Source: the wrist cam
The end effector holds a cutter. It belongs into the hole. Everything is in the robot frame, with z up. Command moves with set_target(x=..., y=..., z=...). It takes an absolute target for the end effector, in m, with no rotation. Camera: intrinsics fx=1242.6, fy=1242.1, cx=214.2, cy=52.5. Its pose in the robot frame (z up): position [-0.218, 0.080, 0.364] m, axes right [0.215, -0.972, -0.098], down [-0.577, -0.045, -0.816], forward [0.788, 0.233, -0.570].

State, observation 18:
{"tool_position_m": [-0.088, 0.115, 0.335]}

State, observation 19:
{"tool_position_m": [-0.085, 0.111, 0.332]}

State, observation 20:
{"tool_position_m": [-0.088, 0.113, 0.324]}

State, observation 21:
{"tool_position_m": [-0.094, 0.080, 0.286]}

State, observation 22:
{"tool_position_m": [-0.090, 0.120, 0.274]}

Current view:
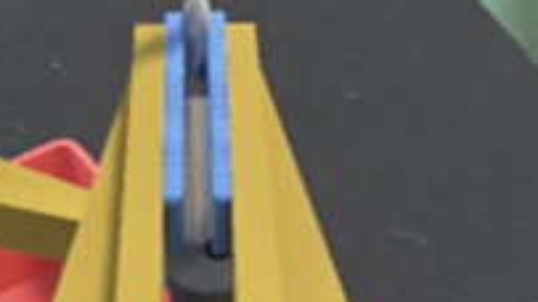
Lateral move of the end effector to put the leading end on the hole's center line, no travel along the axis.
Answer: set_target(x=-0.090, y=0.117, z=0.274)
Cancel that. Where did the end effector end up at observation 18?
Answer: [-0.088, 0.115, 0.335]
